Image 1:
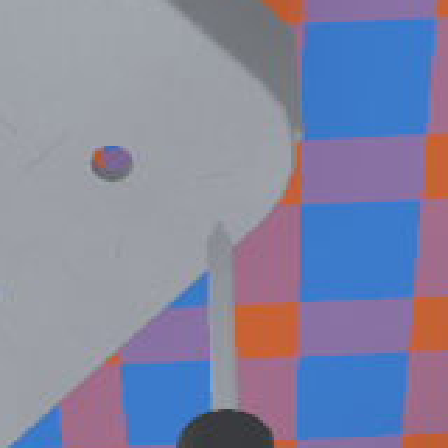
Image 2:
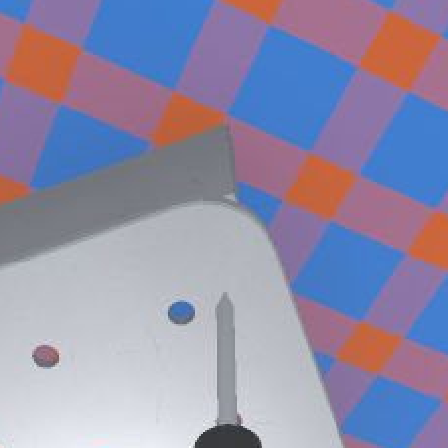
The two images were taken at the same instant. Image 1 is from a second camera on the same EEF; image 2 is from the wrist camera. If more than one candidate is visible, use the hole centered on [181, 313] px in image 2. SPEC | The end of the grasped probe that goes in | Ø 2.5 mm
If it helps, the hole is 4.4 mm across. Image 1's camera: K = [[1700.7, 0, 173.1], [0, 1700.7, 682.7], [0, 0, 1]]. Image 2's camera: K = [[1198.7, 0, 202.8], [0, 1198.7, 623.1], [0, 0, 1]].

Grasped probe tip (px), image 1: (218, 222)
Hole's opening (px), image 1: (112, 163)
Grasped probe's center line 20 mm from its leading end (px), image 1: (222, 341)
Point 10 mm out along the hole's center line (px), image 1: (111, 219)
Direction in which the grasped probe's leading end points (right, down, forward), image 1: [0.00, -0.75, 0.66]
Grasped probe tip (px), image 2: (224, 293)
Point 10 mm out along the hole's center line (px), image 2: (182, 351)
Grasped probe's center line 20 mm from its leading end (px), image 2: (226, 377)
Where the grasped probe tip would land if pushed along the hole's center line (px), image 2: (222, 260)
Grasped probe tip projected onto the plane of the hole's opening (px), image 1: (216, 173)
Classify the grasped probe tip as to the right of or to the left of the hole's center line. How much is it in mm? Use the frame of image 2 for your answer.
6.7 mm right
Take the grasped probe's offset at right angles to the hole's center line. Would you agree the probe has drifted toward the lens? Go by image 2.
Yes
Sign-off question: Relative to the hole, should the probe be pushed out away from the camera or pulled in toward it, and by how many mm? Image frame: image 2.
Out away from the camera, 8.9 mm
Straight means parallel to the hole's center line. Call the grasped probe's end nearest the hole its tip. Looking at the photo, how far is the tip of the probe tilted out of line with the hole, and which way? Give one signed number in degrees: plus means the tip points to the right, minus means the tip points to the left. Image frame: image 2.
2°
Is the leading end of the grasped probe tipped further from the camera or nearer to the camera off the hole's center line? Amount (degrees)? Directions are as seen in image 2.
0°
